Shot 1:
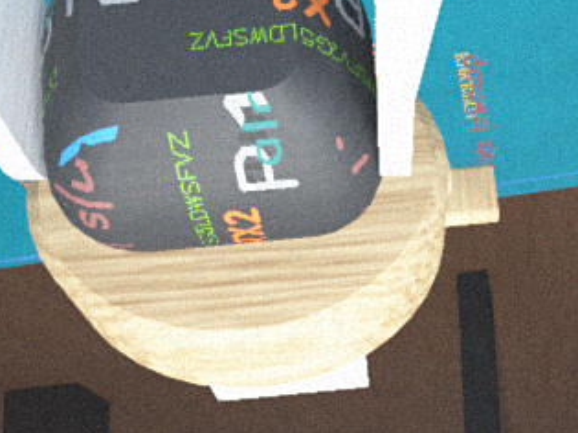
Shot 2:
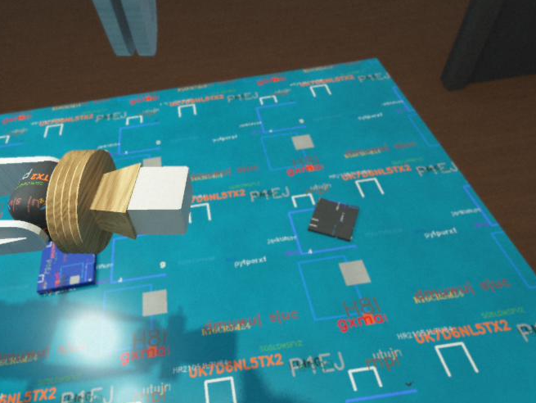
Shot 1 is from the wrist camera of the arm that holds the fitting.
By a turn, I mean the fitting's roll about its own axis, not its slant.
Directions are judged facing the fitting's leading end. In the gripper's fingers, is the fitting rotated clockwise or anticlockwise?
Clockwise
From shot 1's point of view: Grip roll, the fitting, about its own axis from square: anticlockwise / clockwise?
Anticlockwise
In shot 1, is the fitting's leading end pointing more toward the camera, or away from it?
Away
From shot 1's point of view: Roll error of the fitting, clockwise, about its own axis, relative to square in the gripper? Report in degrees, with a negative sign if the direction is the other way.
-5
